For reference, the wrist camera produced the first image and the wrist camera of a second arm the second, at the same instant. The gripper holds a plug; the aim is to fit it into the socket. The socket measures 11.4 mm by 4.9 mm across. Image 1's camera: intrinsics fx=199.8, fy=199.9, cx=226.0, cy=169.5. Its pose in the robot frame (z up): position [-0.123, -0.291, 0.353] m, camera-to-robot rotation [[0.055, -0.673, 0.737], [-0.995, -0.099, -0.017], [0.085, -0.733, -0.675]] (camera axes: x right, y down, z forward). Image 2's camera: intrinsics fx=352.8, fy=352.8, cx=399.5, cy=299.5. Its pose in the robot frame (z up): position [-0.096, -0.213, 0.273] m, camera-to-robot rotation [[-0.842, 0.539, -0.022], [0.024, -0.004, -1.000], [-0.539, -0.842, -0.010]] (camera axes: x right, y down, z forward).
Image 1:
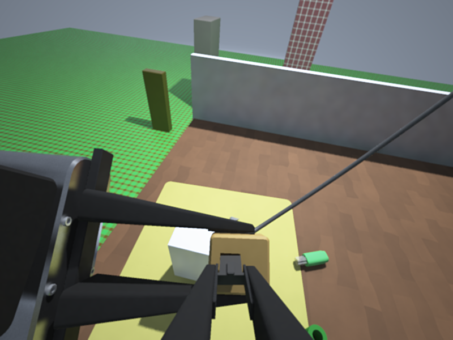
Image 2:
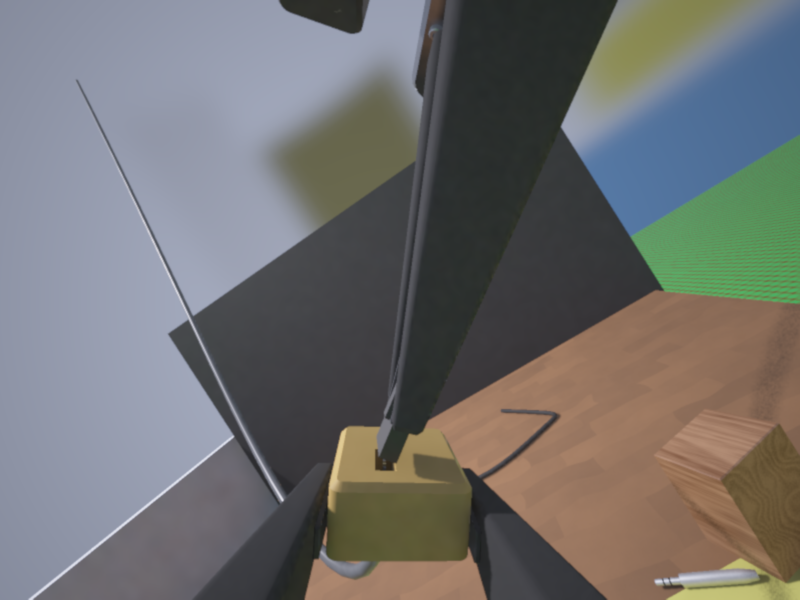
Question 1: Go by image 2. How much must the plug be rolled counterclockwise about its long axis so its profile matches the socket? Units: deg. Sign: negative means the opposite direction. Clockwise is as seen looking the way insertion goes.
-3
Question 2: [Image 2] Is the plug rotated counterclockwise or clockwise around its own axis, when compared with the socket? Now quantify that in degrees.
3 degrees counterclockwise
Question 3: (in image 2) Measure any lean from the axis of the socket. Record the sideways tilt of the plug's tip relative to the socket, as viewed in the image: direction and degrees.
Left, 20°
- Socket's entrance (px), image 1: [230, 258]
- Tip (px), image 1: [230, 258]
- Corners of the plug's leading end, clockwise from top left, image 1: [220, 255], [240, 255], [240, 262], [220, 262]
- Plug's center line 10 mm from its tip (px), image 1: [230, 270]
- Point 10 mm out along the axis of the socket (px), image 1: [231, 262]
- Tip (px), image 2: [385, 450]
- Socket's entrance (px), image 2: [384, 459]
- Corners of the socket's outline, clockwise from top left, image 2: [374, 449], [393, 449], [396, 471], [375, 470]
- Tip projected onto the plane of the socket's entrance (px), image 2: [384, 459]
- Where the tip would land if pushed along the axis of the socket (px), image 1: [230, 258]
